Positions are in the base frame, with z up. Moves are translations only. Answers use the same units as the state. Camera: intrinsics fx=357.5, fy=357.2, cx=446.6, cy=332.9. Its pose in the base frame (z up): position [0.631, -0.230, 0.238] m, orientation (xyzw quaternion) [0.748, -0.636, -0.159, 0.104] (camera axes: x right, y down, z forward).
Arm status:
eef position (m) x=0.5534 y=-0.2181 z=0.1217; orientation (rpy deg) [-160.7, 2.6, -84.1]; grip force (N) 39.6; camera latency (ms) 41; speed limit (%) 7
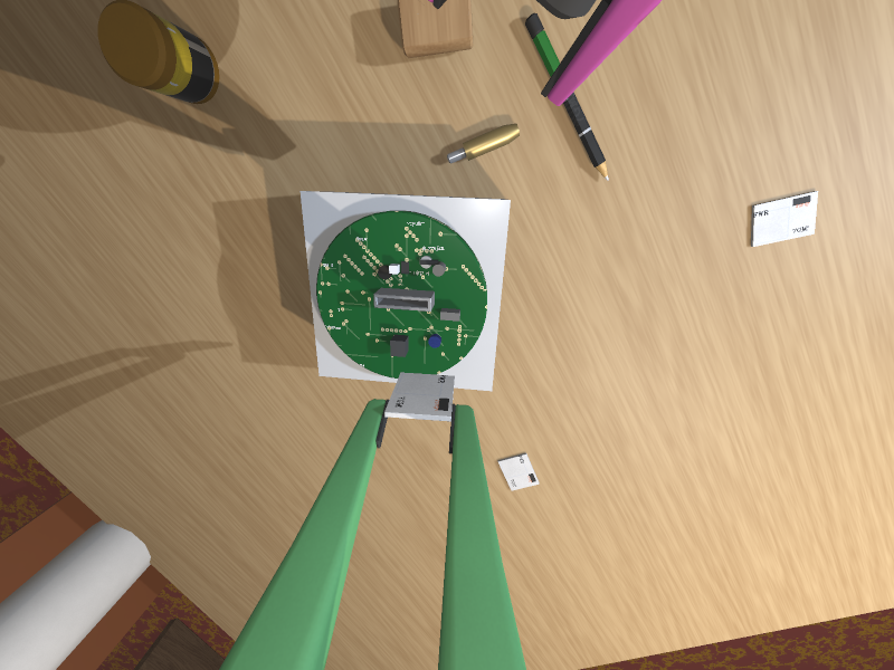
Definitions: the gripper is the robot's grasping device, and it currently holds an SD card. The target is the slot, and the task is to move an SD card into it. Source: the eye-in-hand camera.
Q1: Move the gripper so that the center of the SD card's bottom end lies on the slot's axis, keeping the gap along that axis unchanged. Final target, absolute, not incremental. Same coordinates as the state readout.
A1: x=0.5754 y=-0.1979 z=0.1217

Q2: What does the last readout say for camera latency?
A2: 41 ms
